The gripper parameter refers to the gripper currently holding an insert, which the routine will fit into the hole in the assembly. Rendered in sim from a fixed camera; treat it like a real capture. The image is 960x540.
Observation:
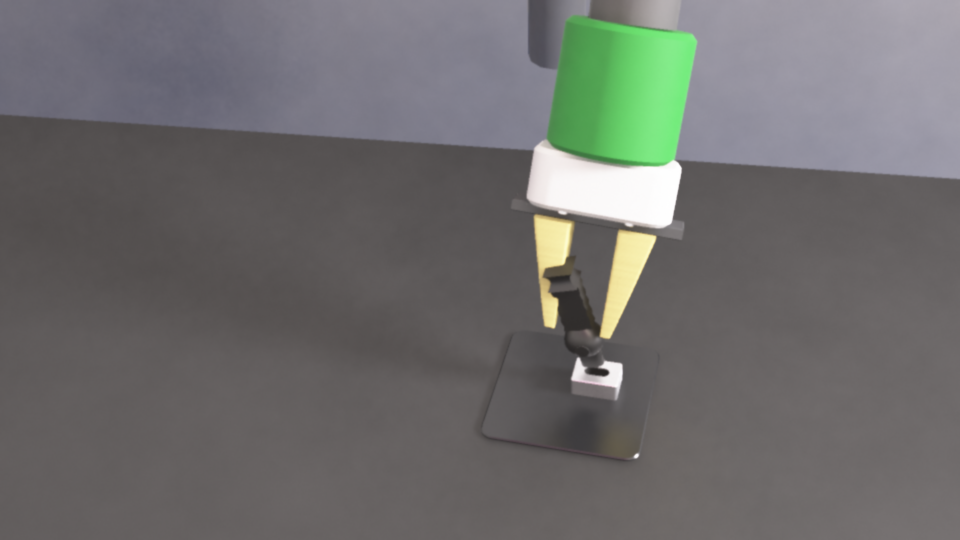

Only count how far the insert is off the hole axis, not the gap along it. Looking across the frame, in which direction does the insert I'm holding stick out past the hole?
To the left.
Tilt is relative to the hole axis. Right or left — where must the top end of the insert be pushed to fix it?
It must be pushed to the right.
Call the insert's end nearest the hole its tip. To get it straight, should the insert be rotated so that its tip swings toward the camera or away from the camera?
Away from the camera
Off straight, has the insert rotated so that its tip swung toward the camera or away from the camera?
Toward the camera
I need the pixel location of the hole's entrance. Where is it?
(596, 371)
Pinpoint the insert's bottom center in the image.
(593, 363)
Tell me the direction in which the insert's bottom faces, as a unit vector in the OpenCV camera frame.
[0.31, 0.77, 0.56]
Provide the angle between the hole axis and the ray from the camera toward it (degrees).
45.1
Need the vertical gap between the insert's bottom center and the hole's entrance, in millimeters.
5.2
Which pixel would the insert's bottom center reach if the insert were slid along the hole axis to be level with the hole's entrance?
(593, 370)
